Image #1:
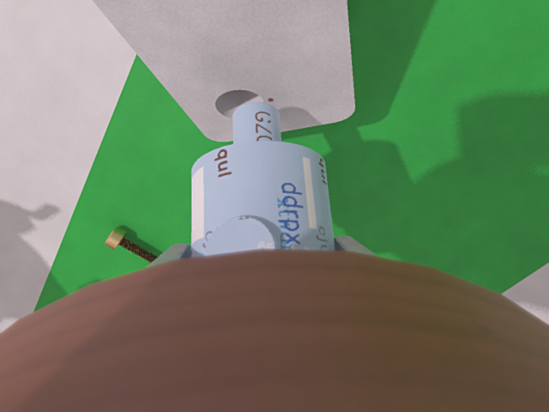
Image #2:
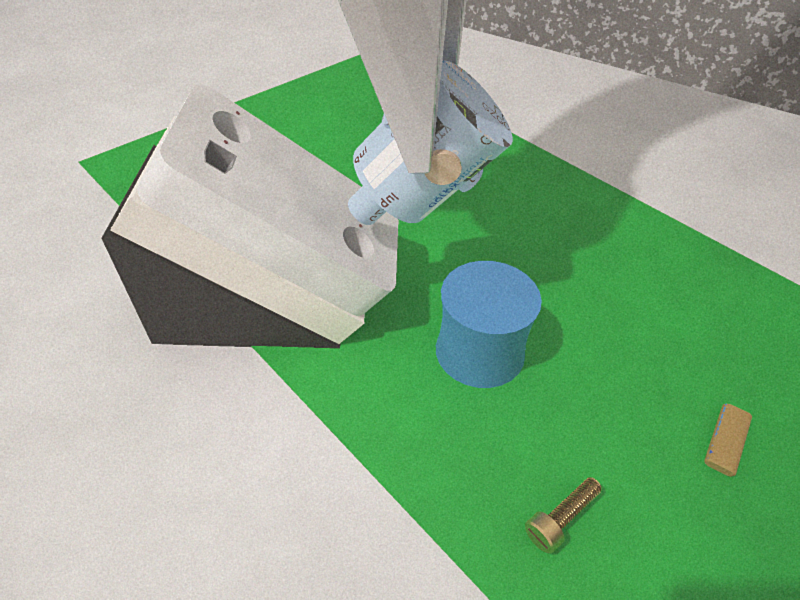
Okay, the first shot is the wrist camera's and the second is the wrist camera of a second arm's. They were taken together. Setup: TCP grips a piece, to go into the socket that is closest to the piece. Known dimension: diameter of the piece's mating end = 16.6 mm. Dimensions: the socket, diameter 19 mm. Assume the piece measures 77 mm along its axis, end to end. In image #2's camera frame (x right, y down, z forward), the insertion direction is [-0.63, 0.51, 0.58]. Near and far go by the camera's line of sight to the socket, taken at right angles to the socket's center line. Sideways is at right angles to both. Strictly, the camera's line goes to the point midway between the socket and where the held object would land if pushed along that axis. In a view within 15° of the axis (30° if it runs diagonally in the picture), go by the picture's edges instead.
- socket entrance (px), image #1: (239, 105)
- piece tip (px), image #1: (255, 114)
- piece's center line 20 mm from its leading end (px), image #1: (258, 165)
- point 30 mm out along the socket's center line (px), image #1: (241, 175)
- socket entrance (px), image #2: (358, 242)
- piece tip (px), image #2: (361, 211)
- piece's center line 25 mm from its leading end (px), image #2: (394, 180)
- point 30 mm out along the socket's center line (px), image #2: (396, 205)
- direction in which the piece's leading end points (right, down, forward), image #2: [-0.66, 0.50, 0.56]
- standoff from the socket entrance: 11 mm
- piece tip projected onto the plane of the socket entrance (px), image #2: (348, 224)
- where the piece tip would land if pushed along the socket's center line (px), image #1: (254, 90)
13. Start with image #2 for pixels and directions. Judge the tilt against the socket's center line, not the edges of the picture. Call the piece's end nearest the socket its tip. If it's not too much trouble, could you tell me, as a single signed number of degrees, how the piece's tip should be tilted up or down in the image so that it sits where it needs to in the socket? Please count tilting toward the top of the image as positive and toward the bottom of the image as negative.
-2°
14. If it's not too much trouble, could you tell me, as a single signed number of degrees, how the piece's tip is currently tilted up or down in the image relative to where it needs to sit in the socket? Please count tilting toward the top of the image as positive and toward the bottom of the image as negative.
+2°
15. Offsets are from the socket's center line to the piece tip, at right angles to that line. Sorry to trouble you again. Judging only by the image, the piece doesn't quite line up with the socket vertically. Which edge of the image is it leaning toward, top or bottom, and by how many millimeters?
Top, 10 mm
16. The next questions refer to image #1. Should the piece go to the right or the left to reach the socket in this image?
The left
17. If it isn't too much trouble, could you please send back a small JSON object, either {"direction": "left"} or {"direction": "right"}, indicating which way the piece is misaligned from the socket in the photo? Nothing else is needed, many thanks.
{"direction": "right"}
